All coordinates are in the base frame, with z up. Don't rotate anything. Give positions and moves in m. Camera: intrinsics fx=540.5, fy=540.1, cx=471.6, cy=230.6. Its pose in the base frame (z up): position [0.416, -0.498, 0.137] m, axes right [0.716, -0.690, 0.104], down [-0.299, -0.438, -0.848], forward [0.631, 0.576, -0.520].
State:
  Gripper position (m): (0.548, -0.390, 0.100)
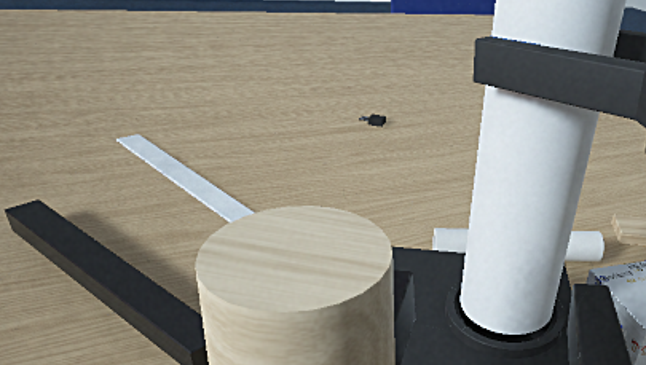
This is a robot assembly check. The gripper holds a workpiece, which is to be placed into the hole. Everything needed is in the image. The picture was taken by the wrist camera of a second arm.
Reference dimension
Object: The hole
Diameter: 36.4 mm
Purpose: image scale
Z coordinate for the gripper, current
0.100 m

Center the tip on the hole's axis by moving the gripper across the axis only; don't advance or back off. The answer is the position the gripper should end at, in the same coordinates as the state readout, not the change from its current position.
(0.548, -0.390, 0.100)
